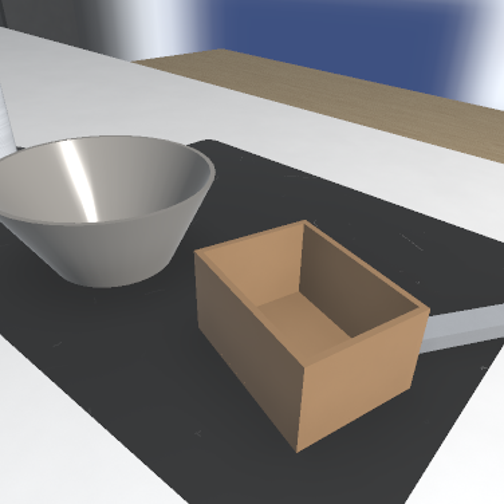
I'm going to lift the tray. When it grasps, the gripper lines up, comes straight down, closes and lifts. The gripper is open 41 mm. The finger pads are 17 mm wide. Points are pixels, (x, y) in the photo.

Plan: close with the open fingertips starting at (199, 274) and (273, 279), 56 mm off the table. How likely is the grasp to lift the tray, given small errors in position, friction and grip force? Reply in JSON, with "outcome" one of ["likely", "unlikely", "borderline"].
{"outcome": "borderline"}
